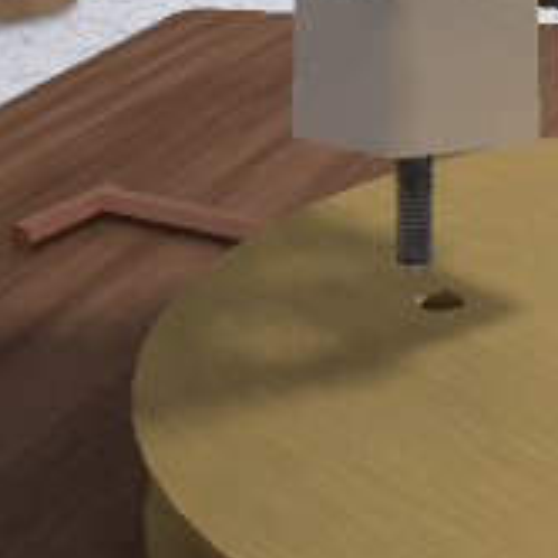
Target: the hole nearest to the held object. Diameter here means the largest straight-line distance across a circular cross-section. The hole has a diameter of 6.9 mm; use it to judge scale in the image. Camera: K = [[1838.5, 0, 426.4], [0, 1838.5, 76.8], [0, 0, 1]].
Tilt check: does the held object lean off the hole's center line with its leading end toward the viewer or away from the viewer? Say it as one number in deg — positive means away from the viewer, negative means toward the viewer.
-9

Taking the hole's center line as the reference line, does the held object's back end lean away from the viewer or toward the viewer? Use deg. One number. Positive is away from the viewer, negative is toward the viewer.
9

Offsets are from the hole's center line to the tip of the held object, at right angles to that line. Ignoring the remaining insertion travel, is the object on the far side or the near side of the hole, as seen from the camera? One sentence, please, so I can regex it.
It is on the near side.

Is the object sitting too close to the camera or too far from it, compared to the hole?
Too close

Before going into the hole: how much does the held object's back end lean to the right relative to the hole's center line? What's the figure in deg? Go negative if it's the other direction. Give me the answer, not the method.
3

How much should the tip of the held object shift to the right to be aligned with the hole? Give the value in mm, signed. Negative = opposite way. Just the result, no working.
3.9

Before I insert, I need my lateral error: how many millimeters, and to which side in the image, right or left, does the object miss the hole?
3.9 mm, left

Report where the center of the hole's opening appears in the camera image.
(442, 300)

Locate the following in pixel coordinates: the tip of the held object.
(414, 265)

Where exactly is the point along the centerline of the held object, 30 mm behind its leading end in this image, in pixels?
(414, 67)

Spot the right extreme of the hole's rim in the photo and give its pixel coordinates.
(464, 298)

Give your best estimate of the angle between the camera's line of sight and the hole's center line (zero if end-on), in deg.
67 degrees

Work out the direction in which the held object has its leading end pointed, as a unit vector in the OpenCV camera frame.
[0.00, 0.99, 0.12]

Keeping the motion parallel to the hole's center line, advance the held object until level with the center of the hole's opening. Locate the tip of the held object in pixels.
(416, 308)

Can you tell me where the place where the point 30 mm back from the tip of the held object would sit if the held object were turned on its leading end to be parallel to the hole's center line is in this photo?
(403, 74)

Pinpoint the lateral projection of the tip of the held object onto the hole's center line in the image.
(439, 257)

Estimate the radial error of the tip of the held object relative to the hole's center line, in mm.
4.7 mm
